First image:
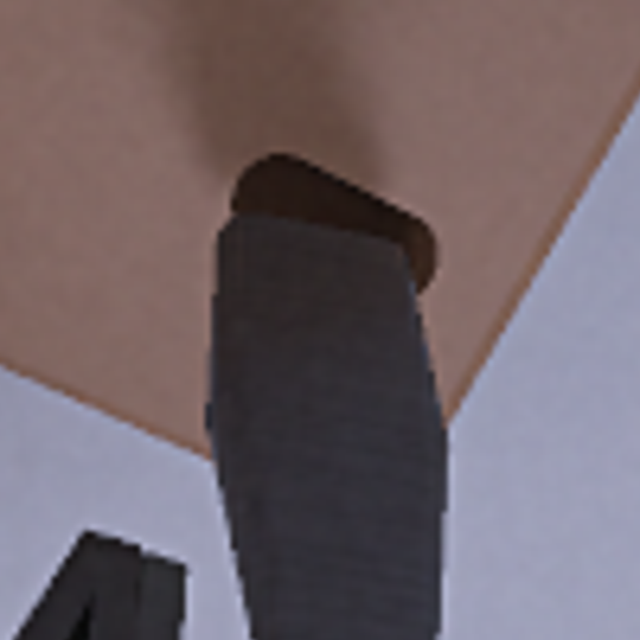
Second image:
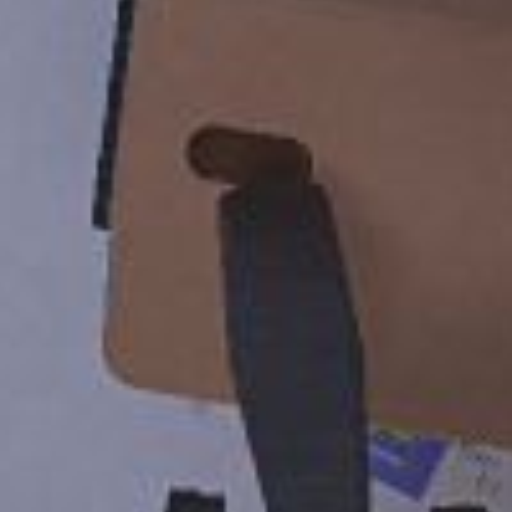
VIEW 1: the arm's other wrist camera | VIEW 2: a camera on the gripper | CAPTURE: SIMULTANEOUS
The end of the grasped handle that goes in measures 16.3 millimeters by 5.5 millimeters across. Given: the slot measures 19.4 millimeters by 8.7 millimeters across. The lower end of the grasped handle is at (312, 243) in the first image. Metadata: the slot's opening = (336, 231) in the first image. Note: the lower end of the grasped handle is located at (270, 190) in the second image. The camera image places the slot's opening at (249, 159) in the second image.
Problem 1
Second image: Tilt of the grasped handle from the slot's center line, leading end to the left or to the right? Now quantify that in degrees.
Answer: 0.0°
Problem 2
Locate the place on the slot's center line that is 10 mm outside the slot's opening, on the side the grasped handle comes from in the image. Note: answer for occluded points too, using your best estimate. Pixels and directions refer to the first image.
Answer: (340, 267)
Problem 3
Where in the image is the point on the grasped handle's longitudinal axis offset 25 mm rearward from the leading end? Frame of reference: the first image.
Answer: (321, 350)
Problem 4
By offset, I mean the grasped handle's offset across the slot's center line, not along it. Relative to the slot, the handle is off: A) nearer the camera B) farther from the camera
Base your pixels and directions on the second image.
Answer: B
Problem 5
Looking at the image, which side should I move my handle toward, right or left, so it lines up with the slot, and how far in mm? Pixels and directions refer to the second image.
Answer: Left, 2.5 mm
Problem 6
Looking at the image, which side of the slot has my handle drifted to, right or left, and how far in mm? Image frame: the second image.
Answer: Right, 2.5 mm
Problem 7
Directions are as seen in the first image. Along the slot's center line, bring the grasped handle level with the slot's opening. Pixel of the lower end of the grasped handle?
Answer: (309, 214)
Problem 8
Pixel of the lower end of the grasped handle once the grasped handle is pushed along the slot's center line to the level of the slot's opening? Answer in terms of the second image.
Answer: (266, 163)
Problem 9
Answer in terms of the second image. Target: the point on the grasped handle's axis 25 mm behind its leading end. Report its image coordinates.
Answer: (285, 287)
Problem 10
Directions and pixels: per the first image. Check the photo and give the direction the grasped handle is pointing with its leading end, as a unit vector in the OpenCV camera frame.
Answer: [0.00, -0.54, 0.84]
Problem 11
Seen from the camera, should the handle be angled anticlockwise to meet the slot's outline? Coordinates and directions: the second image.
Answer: No
